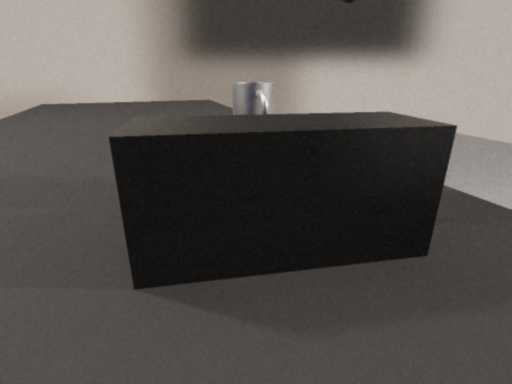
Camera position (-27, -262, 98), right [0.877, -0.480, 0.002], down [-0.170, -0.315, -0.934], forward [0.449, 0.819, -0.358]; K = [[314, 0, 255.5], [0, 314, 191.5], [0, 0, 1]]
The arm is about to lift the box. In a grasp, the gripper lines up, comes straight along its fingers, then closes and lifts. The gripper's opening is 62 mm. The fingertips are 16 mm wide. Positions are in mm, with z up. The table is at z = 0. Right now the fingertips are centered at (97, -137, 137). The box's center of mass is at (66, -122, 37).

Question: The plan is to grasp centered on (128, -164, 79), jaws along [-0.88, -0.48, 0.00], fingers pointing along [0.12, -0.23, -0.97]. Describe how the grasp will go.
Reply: The fingers miss it, and close on air.
